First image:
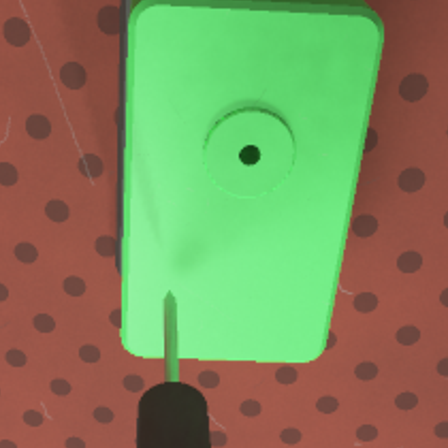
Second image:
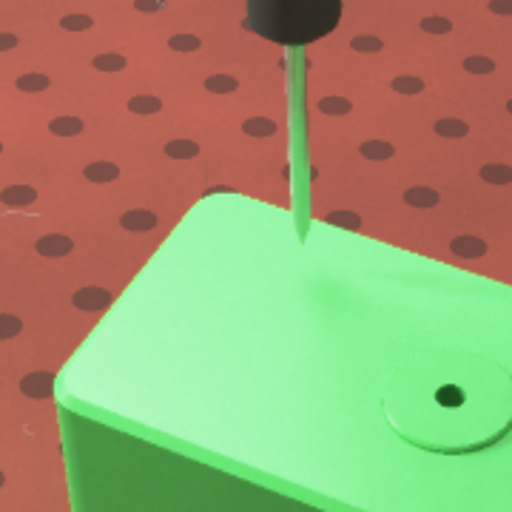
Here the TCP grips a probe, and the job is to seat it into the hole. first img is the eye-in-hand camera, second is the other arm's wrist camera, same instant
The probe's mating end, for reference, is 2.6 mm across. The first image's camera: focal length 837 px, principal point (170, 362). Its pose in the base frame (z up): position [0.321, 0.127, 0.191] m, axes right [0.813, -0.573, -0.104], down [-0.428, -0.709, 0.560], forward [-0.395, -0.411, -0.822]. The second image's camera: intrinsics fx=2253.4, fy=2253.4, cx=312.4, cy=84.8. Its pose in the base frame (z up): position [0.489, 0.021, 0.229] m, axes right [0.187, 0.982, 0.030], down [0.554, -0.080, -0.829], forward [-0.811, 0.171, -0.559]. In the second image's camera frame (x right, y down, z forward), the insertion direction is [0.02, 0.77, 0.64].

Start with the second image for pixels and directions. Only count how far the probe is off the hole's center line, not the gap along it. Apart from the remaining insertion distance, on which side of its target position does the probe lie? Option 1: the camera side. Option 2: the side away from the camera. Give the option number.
2
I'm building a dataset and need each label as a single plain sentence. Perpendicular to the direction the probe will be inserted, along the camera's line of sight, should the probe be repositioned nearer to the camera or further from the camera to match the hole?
It should be repositioned nearer to the camera.
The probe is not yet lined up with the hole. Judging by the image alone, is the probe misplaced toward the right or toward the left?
Toward the left
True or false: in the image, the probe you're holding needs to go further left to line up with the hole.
False
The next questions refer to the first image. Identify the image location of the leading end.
(169, 291)
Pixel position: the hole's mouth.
(249, 155)
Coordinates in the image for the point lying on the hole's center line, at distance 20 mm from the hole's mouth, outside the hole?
(261, 200)
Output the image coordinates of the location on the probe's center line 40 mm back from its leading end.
(172, 417)
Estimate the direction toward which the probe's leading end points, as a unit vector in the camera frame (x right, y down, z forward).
[-0.01, -0.57, 0.82]
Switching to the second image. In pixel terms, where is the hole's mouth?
(450, 396)
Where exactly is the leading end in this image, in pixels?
(302, 243)
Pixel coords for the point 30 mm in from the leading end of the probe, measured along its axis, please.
(295, 66)
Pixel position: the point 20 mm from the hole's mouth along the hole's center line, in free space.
(452, 280)
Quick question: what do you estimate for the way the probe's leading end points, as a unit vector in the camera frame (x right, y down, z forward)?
[0.02, 0.77, 0.64]
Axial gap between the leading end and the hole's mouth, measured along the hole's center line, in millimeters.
2.9 mm
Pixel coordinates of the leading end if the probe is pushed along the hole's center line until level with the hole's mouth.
(303, 259)
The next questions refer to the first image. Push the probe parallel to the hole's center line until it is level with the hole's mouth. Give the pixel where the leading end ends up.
(169, 284)
